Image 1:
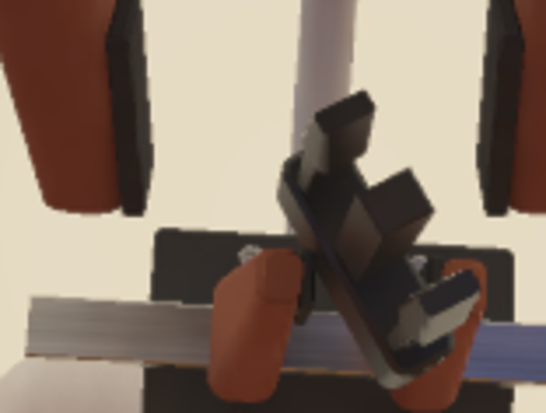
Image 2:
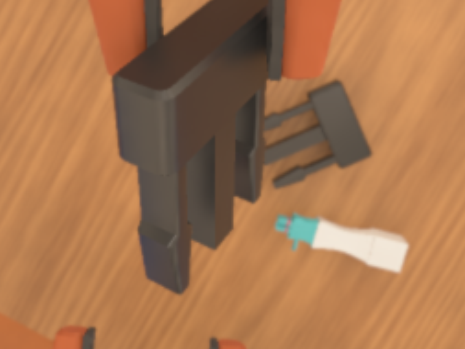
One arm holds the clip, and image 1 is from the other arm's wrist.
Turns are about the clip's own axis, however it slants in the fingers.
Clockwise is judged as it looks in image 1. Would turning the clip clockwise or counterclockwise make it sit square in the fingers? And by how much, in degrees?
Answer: Clockwise, 31°
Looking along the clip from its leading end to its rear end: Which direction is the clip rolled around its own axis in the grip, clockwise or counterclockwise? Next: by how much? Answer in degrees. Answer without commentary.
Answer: Counterclockwise, 31°
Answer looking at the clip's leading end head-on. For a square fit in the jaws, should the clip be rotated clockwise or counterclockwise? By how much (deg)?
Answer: Clockwise, 31°
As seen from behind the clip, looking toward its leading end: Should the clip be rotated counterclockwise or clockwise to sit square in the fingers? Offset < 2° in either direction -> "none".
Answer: Counterclockwise
